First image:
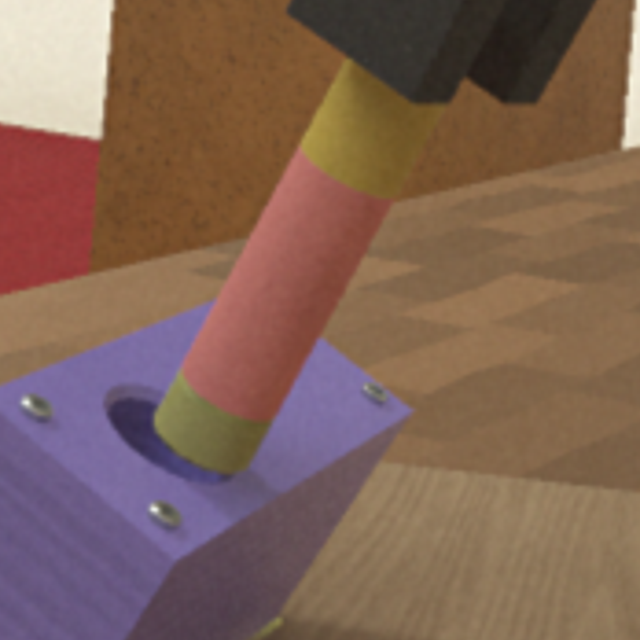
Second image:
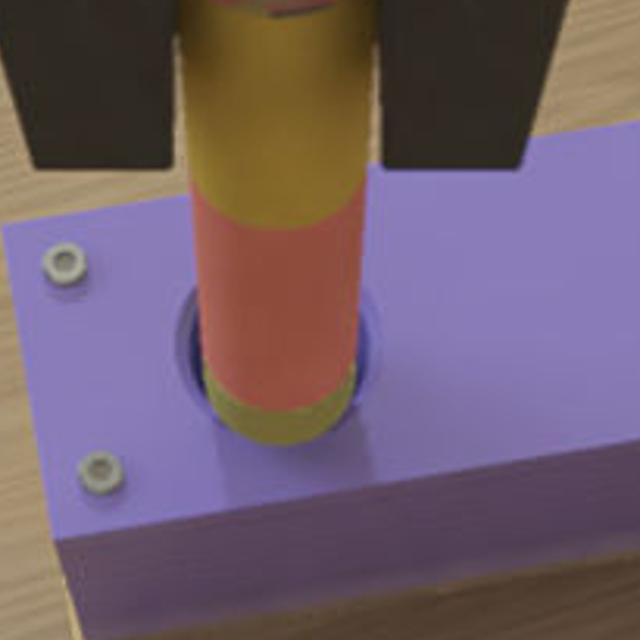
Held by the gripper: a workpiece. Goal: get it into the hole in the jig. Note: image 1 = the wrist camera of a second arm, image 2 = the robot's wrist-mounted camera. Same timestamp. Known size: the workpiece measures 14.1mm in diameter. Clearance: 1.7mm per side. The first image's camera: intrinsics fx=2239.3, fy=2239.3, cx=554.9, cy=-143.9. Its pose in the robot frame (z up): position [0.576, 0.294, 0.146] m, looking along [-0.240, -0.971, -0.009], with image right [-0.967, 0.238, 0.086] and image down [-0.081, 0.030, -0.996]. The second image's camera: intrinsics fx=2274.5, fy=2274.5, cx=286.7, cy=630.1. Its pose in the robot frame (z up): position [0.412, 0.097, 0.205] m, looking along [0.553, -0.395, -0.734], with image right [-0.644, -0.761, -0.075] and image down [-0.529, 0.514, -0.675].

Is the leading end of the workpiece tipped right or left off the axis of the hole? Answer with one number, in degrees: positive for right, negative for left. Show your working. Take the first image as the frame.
Leading end at (199,446)
50 mm back along its center line: (376,119)
If it were straight, that would be at (399,135)
The difference has a component of 28.6 px left
At about 7.81 px/mm, that's 28.6 / 7.81 = 3.7 mm
Its back end leans asin(3.7 / 50) = 4° that way, so its leading end points right
=> 4

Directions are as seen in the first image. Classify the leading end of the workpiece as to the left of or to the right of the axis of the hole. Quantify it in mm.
right, 4.0 mm

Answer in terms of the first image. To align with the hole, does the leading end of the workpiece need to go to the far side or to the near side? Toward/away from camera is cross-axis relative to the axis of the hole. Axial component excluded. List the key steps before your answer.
The first image: leading end at (199,446), hole at (171,433)
The second image: leading end at (279,381), hole at (279,343)
Let g be the gap along the axis, d the offset away from the first image's camera, and s the offset to the right in the first image
s ≈ 4.0 mm
In the first image it looks 0.6 mm out along the axis: 0.9 g + 0.43 d = 0.6
In the second image it looks 0.1 mm across the axis (right is positive): 0.9 d + 0.44 s = 0.1
Solving: g = 1.5 mm, d = -1.8 mm
=> far side

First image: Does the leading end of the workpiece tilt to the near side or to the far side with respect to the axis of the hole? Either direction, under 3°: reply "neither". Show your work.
If it were straight, the workpiece would be seen about 64° from end-on
It's seen about 66° from end-on
Its back end leans 66 - 64 = 2° to the far side, so its leading end points to the near side
=> neither
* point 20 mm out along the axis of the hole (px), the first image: (249,311)
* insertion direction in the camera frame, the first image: [-0.54, 0.83, 0.15]
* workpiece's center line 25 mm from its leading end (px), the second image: (279,256)
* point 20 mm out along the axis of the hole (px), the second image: (282,259)
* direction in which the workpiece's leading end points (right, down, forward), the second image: [0.00, 0.32, 0.95]
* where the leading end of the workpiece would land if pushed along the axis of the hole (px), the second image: (279,387)
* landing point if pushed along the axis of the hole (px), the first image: (193,455)

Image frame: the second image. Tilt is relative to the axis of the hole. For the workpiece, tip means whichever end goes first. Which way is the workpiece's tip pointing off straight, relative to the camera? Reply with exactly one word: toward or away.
toward

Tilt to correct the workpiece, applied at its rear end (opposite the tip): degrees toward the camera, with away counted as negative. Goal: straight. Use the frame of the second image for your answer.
4°
